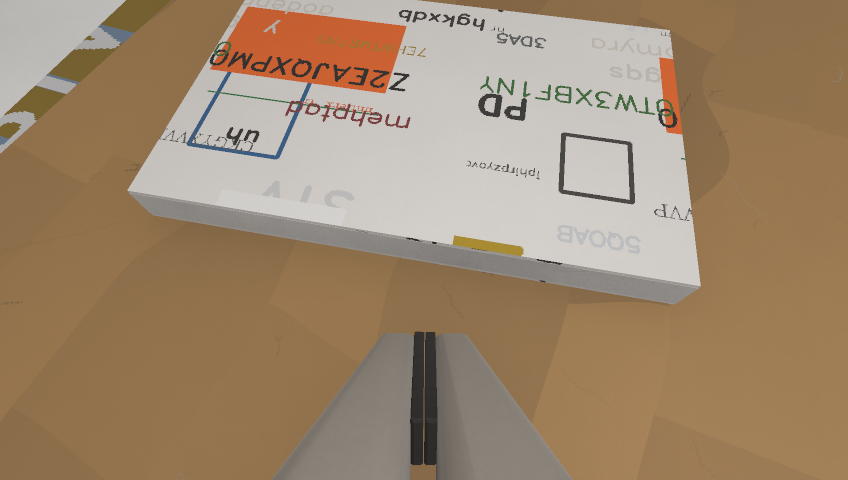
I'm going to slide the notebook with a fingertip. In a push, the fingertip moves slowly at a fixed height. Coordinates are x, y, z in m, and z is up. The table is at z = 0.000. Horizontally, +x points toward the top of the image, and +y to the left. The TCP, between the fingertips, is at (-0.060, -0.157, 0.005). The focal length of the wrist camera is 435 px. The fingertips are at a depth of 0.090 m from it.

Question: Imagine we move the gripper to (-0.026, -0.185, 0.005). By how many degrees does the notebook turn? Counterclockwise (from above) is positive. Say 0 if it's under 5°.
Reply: 14

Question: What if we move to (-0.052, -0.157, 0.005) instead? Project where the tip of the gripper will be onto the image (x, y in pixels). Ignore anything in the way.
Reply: (427, 314)
